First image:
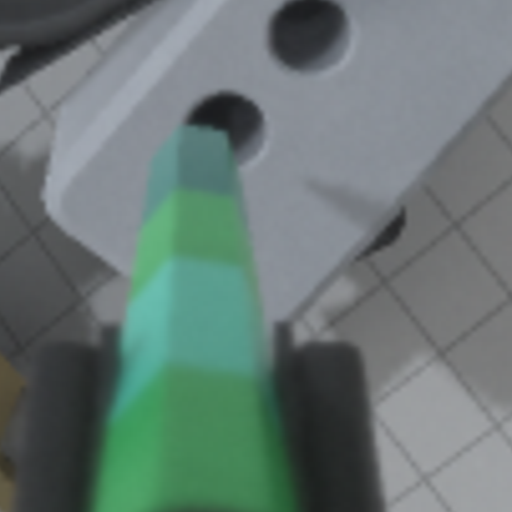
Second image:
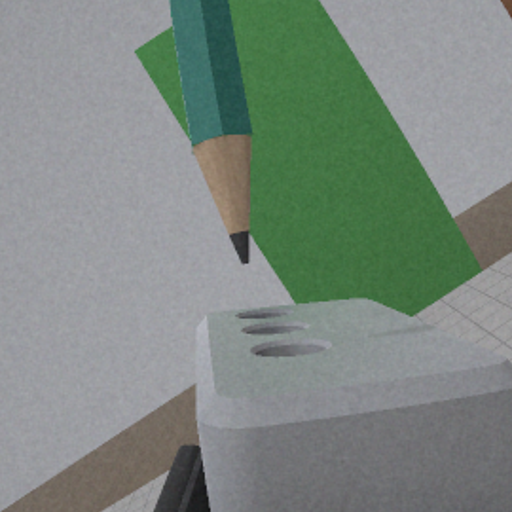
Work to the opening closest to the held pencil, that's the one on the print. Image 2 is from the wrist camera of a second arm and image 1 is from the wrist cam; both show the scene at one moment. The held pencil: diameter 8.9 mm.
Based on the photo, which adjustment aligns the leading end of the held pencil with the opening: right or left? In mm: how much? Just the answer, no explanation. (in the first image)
3.5 mm right
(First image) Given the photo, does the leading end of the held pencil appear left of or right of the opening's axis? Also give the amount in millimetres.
3.5 mm left
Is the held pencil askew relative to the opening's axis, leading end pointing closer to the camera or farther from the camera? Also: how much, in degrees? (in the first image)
10 degrees farther
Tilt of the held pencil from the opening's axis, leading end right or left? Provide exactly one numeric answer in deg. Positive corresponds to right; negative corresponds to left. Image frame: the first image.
0
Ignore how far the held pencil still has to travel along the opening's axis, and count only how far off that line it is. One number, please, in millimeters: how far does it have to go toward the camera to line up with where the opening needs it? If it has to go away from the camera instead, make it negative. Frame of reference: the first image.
-3.4 mm
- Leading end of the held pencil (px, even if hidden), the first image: [195, 139]
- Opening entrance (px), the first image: [226, 132]
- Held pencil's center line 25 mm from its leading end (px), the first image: [196, 182]
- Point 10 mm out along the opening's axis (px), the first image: [229, 162]
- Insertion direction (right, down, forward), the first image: [-0.01, -0.22, 0.98]
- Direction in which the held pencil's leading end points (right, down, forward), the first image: [0.00, -0.04, 1.00]
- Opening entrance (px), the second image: [290, 347]
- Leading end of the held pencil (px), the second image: [245, 263]
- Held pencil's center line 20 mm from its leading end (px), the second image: [216, 112]
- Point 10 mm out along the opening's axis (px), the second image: [284, 269]
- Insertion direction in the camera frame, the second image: [0.06, 0.99, 0.15]
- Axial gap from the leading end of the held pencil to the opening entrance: 11.1 mm
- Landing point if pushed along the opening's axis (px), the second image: [252, 351]
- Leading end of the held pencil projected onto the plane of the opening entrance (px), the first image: [194, 107]
